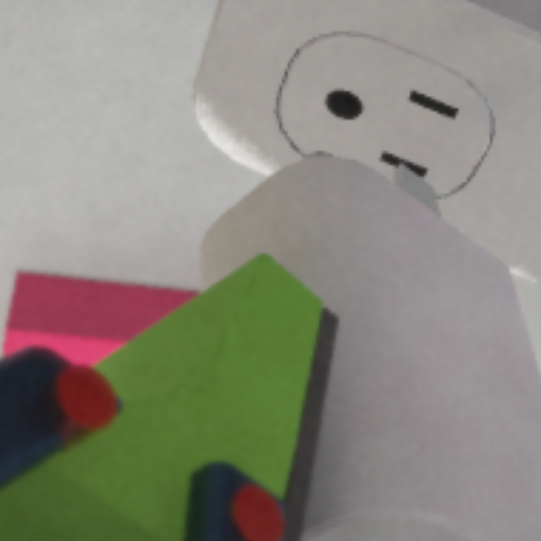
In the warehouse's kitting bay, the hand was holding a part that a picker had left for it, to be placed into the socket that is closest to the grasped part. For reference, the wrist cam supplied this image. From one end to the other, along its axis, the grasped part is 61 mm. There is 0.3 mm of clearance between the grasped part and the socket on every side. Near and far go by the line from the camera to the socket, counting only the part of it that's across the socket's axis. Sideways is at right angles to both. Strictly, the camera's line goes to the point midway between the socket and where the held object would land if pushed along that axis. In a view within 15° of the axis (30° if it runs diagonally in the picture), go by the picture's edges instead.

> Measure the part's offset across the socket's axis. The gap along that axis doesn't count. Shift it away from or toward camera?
Away
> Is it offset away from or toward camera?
Toward
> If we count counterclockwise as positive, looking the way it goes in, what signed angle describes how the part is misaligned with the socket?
-29°
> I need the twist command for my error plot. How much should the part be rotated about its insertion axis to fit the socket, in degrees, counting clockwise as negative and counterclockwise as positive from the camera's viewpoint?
29°
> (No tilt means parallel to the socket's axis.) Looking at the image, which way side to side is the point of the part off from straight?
Left
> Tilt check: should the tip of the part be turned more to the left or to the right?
right
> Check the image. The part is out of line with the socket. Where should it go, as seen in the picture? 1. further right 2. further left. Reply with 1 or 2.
1
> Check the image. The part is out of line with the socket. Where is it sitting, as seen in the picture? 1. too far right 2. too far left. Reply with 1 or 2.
2
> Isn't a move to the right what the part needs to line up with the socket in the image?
Yes
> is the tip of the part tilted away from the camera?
yes
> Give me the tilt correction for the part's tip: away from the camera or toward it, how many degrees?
Toward the camera, 9°
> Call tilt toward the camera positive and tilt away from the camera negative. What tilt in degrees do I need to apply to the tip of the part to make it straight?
+9°
